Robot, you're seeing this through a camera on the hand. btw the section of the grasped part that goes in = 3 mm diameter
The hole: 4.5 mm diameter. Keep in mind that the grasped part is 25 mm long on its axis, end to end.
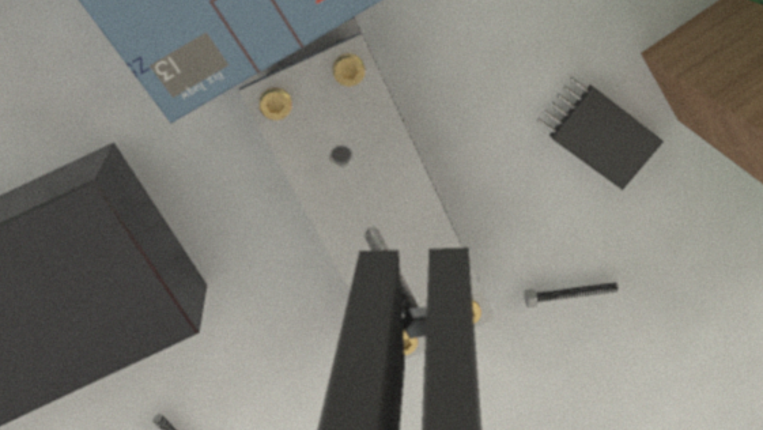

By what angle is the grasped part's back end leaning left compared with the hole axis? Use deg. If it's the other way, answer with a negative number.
-10
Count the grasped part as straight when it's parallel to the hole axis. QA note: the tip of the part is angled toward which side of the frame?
Left
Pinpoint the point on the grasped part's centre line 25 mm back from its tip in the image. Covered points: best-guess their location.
(419, 327)
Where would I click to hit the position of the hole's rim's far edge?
(343, 165)
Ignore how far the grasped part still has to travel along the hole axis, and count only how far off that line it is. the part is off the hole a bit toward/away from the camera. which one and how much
away, 3.0 mm
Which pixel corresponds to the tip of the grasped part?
(371, 232)
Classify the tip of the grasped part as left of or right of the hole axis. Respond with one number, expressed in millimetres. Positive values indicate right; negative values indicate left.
2.8
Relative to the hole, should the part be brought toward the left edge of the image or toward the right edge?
It should be brought toward the left edge.
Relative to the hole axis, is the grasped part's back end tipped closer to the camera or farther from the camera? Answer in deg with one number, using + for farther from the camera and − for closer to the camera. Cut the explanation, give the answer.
15
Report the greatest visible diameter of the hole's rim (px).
21 px
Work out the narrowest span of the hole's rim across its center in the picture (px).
19 px
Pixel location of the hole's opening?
(341, 156)
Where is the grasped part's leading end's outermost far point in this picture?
(371, 238)
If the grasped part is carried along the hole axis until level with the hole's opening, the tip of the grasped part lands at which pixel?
(356, 166)
